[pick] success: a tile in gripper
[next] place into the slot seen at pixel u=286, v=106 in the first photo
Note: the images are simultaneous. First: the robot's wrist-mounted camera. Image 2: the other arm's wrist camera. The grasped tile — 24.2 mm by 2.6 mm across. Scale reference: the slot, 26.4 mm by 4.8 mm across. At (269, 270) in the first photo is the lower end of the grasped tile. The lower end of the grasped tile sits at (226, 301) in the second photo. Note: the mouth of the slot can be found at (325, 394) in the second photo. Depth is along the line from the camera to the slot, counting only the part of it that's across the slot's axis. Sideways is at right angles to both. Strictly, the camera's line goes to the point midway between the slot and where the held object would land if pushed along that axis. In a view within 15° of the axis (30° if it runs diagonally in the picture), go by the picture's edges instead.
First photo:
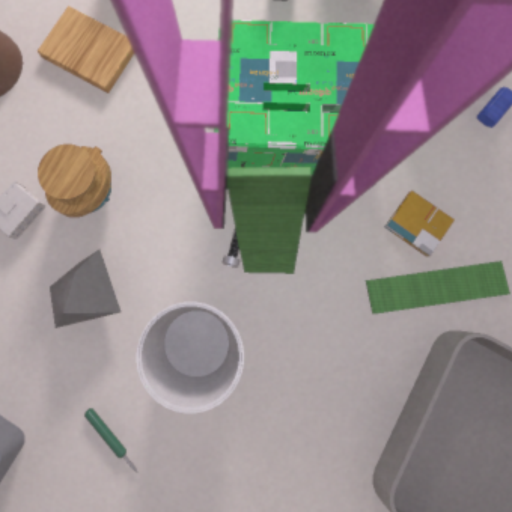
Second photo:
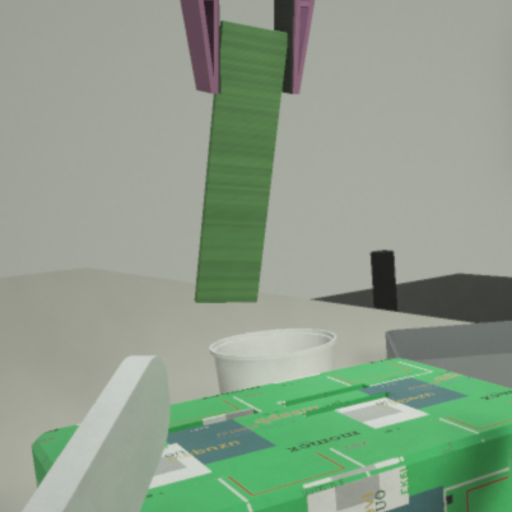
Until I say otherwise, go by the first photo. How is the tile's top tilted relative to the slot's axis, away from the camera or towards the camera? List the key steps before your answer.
If it were straight, the tile would be seen about 8° from end-on
It's seen about 16° from end-on
Its top leans 16 - 8 = 8° away from the camera, so its tip points towards the camera
=> Away
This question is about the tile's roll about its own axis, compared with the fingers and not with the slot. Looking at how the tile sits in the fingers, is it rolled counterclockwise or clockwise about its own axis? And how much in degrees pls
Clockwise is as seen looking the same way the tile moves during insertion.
1° clockwise
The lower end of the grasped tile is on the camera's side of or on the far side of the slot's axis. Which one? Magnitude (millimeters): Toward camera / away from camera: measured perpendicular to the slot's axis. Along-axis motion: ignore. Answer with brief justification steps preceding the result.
The first photo: tip at (269, 270), slot at (286, 106)
The second photo: tip at (226, 301), slot at (325, 394)
Let g be the gap along the axis, d the offset away from the first photo's camera, and s the offset to the right in the first photo
s ≈ 31.2 mm
In the first photo it looks -75.6 mm out along the axis: 0.44 g + 0.89 d - 0.12 s = -75.6
In the second photo it looks 37.8 mm out along the axis: 0.96 g - 0.27 d - 0.01 s = 37.8
Solving: g = 14.9 mm, d = -88.1 mm
=> 88.1 mm to the camera's side
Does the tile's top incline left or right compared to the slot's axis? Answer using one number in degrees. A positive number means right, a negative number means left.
-12
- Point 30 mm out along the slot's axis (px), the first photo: (295, 80)
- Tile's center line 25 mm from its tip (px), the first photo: (268, 254)
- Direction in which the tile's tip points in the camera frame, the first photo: [0.13, 0.38, 0.92]
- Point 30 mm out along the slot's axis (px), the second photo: (317, 285)
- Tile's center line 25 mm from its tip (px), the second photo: (233, 237)
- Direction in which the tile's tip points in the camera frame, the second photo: [-0.15, 0.95, 0.27]
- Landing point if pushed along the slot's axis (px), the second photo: (230, 340)
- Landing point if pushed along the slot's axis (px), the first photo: (265, 272)
